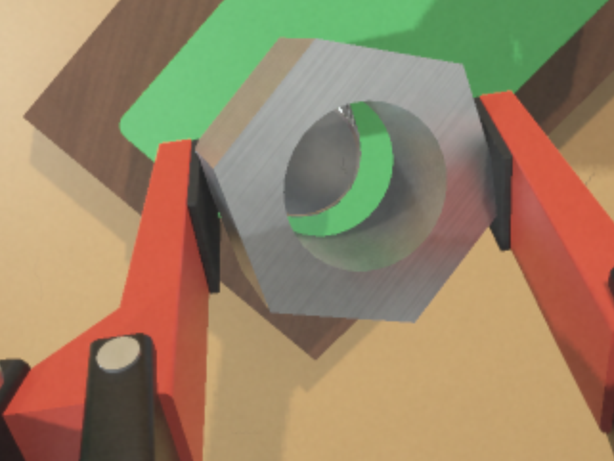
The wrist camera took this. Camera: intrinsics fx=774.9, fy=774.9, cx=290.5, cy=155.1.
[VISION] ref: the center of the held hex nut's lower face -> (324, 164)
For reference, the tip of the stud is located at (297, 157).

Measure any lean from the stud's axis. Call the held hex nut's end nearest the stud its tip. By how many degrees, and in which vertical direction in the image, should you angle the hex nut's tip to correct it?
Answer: 6° up
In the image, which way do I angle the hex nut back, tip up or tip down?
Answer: Tip up
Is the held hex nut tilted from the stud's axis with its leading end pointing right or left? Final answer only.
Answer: Left
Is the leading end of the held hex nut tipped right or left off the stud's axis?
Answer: Left
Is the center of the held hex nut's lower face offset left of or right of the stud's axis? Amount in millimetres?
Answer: Right, 5 mm
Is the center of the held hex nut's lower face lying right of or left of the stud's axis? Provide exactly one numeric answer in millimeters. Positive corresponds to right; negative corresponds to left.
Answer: 5
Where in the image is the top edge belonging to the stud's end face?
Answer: (297, 98)
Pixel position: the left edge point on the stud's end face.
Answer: (237, 157)
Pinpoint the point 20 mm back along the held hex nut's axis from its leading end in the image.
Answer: (366, 186)
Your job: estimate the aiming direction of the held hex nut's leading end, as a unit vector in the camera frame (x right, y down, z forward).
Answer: [-0.26, -0.15, 0.95]
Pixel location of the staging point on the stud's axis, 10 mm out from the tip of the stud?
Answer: (296, 172)
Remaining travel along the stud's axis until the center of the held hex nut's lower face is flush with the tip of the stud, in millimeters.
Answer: Unclear when looking along the axis: about 3 to 18 mm. A side view would settle it.
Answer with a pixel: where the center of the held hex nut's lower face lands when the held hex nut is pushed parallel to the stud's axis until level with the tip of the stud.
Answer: (322, 147)
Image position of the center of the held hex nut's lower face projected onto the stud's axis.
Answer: (296, 174)
